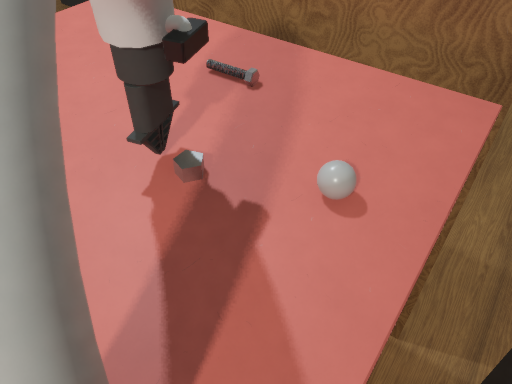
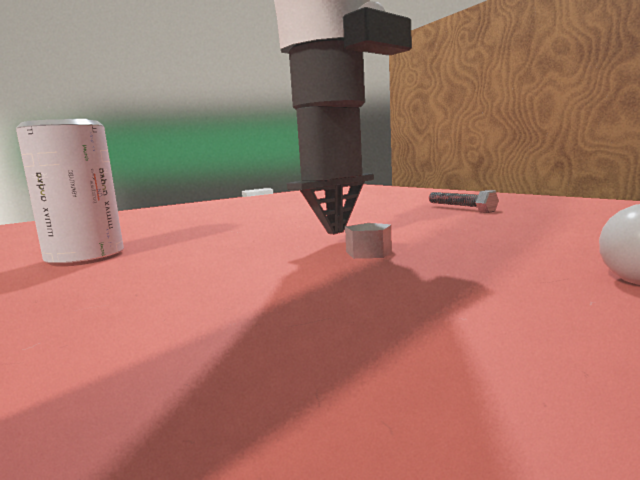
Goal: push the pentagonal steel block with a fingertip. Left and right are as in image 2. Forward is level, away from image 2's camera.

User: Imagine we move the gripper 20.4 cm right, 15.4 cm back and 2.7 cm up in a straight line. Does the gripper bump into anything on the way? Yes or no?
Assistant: Yes
